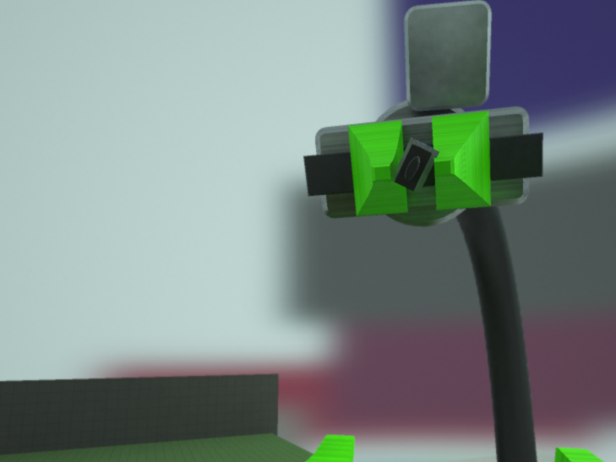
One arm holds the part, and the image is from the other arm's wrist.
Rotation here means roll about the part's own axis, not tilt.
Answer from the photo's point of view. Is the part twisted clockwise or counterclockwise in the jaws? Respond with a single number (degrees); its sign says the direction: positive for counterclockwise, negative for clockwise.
-30
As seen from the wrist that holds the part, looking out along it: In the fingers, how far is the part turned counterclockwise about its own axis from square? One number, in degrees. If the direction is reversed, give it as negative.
30
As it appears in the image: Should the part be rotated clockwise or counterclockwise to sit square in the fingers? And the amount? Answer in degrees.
Counterclockwise, 30 degrees
